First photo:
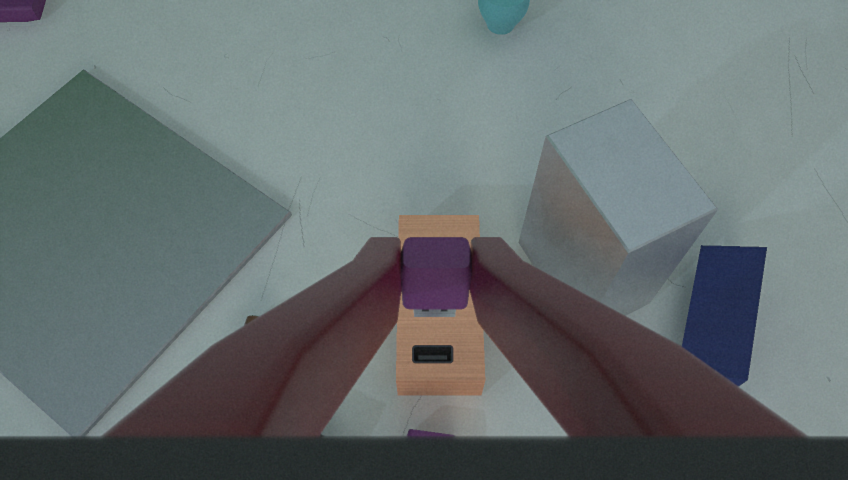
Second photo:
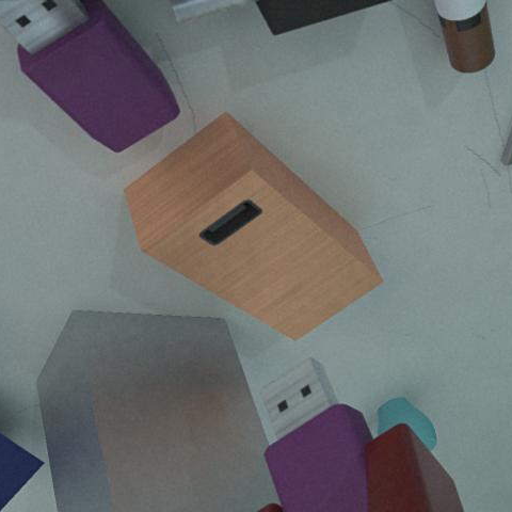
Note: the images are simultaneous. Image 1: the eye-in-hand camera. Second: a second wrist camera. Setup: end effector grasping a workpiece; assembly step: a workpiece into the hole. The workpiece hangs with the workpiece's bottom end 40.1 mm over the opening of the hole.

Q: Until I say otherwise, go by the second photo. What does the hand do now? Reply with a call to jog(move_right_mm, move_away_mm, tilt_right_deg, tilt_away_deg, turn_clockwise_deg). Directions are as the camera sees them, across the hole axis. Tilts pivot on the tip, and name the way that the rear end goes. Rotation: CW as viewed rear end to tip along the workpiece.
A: jog(0.0, -0.3, 0, 0, 0)
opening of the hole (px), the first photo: [432, 354]
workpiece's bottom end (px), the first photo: [434, 310]
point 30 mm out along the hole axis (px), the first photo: [433, 323]
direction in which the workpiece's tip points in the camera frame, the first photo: [0.00, 0.45, 0.89]
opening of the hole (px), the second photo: [230, 223]
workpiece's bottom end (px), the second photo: [290, 376]
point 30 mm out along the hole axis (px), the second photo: [273, 332]
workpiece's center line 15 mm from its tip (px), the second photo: [318, 446]
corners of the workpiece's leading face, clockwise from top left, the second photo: [259, 389], [310, 355], [322, 362], [272, 395]
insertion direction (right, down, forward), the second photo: [-0.36, -0.74, 0.57]
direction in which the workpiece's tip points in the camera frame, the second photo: [-0.36, -0.74, 0.57]
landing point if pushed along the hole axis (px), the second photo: [231, 223]
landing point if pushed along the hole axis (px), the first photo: [433, 353]
